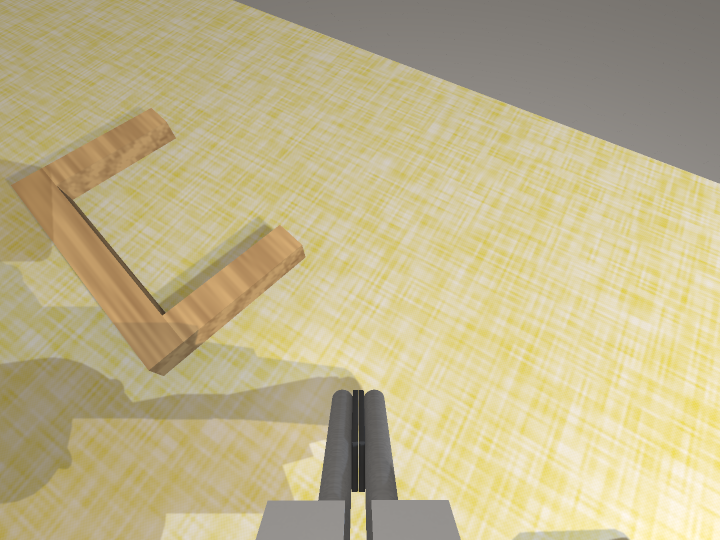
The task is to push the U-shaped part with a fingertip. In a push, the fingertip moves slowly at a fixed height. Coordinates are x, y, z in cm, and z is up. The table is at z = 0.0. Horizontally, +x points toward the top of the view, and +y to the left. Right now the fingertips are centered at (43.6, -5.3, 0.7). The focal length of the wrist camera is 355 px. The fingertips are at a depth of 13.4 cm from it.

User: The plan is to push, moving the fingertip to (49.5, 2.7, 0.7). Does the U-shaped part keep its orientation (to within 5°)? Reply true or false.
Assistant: true
